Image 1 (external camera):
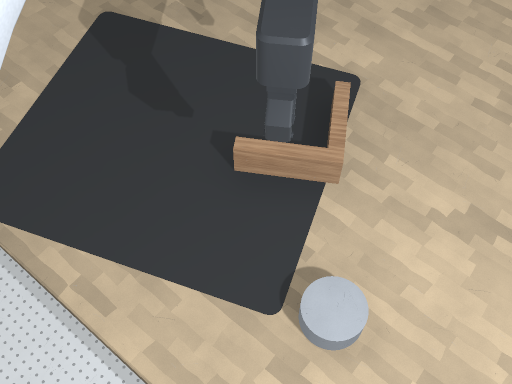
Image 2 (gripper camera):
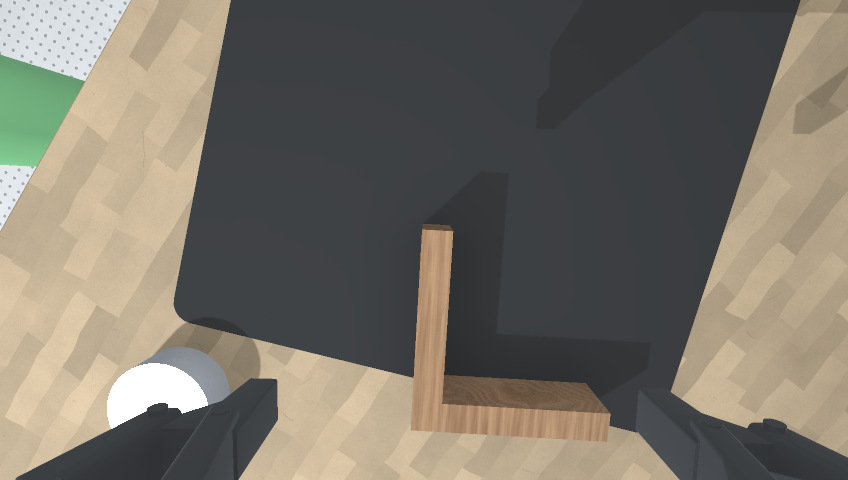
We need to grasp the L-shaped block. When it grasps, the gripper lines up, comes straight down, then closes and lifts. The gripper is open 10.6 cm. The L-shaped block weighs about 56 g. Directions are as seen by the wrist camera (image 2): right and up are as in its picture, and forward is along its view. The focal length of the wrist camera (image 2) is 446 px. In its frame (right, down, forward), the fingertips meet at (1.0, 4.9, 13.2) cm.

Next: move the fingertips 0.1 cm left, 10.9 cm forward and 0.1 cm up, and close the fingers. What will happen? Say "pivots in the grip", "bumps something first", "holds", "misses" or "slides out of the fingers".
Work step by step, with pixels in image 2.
Open fingertips: (342, 324) and (538, 329)
Their height above the table: 0.9 cm
Way in: clear.
The fingers overlap it by 2.5 cm from their tips.
Width at the pads: 1.5 cm
Once gripped, the pads press on it head-on.
Weight: about 56 g
Center of mass: (470, 360), 2.6 cm horizontally from the middle of where it's gripped
The pads can hold that.
Answer: holds

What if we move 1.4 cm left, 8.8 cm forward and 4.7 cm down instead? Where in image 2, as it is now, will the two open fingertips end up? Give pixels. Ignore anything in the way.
(308, 431) and (523, 436)

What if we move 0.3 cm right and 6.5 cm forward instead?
(333, 347) and (573, 353)

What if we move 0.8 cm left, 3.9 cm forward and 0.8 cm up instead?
(289, 341) and (565, 348)

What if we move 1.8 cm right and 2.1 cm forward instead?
(350, 378) and (660, 386)

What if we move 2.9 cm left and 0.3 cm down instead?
(178, 411) and (538, 421)

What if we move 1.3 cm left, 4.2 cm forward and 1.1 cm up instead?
(279, 334) and (551, 341)

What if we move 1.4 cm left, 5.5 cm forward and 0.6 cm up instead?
(287, 337) and (540, 343)

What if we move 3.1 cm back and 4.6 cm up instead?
(232, 248) and (703, 259)
